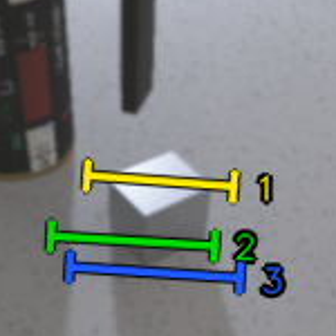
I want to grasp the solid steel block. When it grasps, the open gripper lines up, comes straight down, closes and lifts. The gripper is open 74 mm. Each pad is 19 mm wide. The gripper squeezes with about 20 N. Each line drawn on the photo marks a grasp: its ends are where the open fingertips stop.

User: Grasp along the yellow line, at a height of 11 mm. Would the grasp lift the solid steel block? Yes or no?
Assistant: No
